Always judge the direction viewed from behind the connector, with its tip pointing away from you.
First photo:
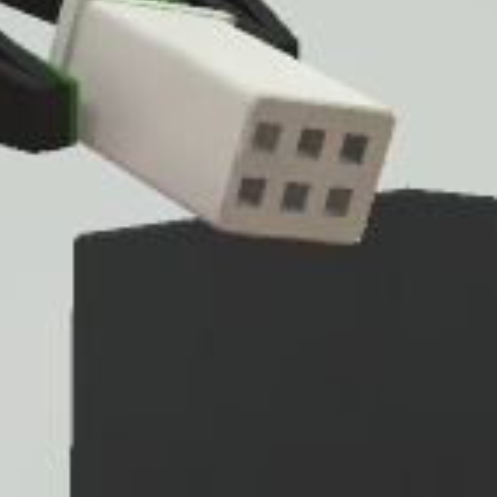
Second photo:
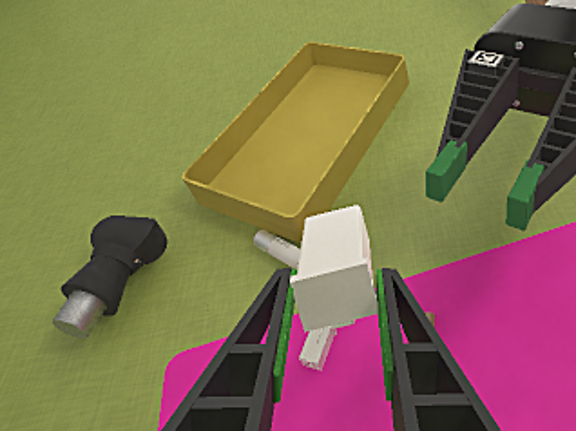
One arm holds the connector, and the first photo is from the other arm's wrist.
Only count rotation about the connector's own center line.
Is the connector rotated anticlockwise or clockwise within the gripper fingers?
Anticlockwise
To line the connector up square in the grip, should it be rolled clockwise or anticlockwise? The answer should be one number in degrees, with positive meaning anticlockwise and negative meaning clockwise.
-16
